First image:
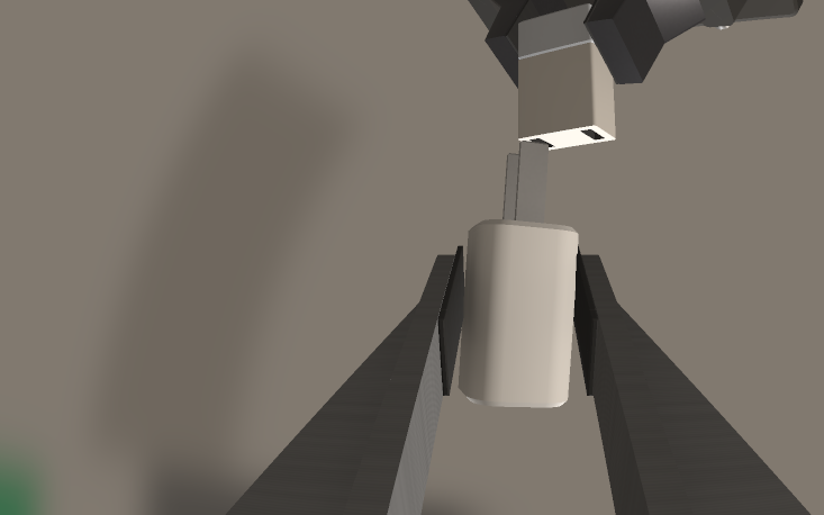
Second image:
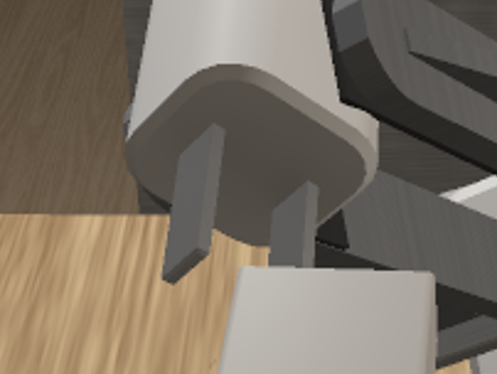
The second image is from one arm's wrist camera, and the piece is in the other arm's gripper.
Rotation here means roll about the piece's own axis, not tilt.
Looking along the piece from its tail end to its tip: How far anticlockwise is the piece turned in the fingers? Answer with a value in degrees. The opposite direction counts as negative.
-14

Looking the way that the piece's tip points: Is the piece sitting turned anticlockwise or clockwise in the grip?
Clockwise
